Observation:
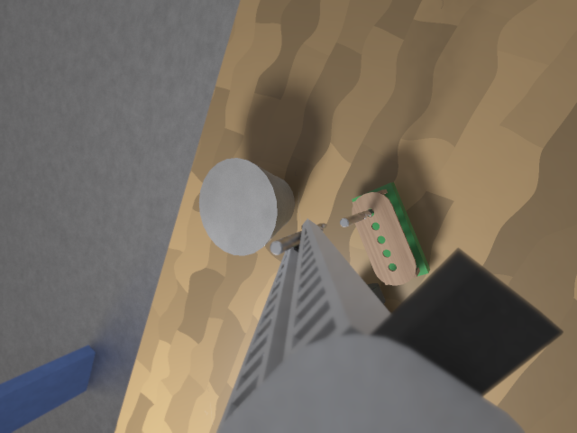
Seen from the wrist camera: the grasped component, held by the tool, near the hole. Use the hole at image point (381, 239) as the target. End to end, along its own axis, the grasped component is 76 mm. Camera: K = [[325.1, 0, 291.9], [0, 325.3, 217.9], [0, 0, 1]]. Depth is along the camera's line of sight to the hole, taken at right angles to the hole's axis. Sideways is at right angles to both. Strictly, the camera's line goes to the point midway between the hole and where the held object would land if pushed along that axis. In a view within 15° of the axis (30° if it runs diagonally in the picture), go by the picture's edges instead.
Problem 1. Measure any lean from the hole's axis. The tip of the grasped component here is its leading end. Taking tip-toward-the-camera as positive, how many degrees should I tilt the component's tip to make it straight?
9 degrees
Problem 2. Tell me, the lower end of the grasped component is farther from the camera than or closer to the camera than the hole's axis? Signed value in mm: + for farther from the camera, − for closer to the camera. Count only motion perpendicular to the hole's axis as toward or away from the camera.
10.2
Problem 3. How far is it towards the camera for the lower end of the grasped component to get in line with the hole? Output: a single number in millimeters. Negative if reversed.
10.2
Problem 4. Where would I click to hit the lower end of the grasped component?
(323, 226)
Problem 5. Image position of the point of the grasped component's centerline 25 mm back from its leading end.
(312, 232)
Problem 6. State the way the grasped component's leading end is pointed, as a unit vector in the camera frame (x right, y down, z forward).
[0.33, -0.09, 0.94]
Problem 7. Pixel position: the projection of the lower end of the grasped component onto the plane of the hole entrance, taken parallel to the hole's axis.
(353, 216)
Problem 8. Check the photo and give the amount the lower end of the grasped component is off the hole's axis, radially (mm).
27.2
